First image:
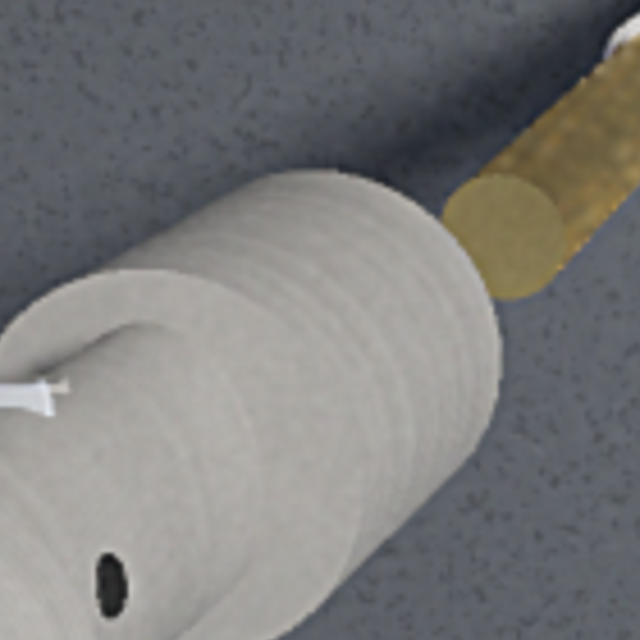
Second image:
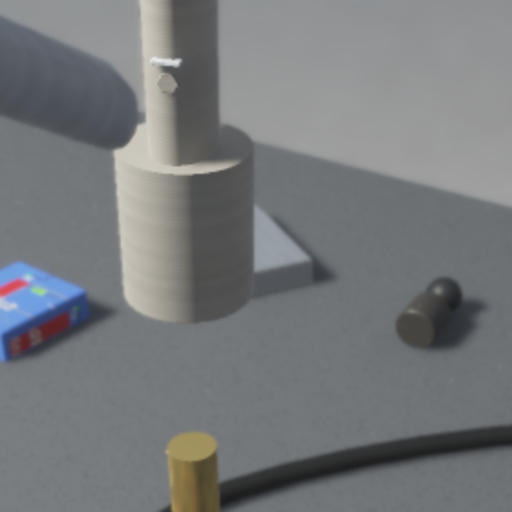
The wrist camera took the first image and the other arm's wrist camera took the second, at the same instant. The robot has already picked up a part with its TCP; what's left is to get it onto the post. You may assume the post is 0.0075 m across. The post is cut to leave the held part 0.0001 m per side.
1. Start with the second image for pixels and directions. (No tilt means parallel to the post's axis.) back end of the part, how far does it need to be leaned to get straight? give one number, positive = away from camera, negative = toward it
+2°
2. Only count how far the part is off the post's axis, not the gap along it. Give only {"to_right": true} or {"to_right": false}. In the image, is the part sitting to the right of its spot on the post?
{"to_right": true}
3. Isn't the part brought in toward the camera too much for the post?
Yes
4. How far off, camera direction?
2.0 mm too close to the camera.
